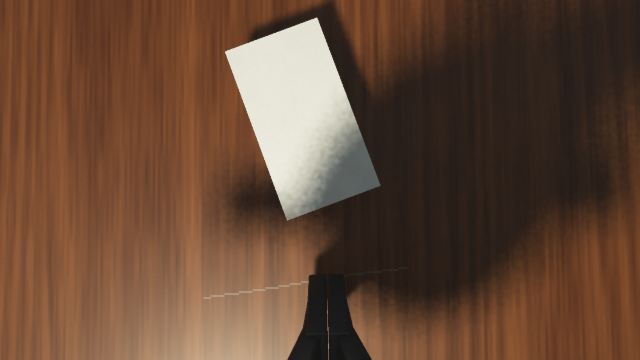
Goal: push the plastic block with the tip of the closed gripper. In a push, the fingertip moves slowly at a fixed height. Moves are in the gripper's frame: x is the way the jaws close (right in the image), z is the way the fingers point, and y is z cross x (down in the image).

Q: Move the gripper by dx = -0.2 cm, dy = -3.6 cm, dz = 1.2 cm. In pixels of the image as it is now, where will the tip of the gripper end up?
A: (317, 183)

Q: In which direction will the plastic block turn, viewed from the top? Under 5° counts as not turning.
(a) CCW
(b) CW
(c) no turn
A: c
